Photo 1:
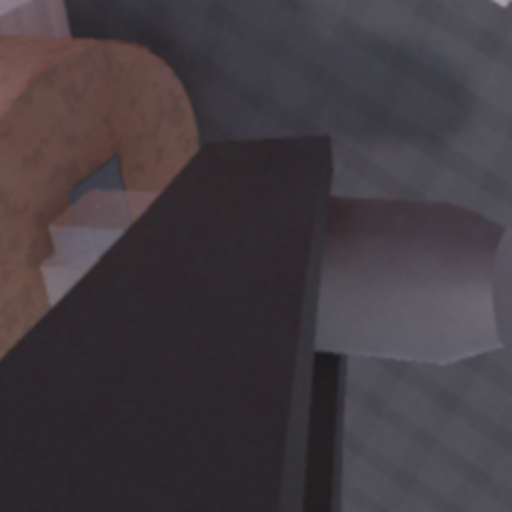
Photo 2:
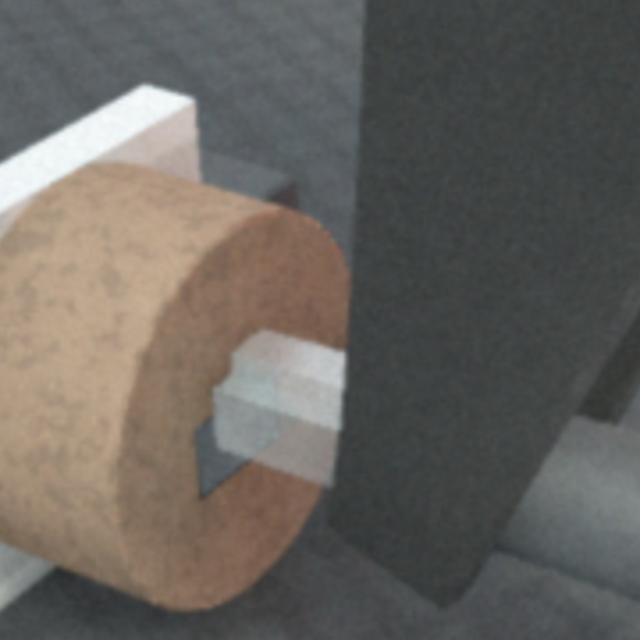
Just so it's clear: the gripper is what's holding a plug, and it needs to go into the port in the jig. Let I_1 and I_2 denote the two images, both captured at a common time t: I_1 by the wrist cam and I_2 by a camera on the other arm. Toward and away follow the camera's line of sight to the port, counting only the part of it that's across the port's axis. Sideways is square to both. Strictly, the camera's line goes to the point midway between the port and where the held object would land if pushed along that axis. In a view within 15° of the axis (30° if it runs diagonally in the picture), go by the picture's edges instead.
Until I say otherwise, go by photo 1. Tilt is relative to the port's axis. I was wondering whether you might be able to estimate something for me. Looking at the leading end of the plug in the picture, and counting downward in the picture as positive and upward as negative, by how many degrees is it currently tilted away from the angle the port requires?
+2.7°

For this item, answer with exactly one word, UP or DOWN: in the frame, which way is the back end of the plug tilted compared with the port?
UP

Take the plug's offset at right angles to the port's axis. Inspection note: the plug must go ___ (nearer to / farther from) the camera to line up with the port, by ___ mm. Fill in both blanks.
Farther from, 4 mm

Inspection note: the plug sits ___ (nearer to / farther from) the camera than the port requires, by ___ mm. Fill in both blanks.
Nearer to, 4 mm
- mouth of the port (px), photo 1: [103, 220]
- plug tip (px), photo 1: [80, 252]
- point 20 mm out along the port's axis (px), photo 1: [247, 239]
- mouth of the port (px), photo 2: [237, 433]
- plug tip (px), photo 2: [247, 389]
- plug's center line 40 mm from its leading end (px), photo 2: [628, 514]
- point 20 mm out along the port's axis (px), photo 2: [412, 494]
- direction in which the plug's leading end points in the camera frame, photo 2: [-0.89, -0.31, 0.33]
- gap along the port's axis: 2 mm
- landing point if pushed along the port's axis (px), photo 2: [234, 384]
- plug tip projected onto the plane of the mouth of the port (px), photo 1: [69, 250]
